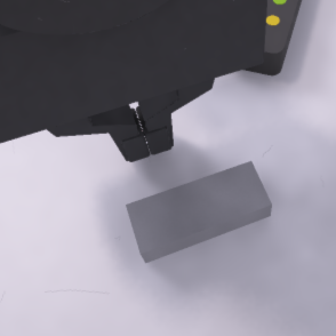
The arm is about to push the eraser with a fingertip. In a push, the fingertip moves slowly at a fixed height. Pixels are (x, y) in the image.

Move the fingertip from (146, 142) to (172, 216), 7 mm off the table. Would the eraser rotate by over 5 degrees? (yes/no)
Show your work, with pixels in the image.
In the image, it goes mostly down.
The center of mass is at (200, 210).
The push's line passes left of the center of mass.
Pushing down, left of the center of mass, turns it counterclockwise.
Answer: yes
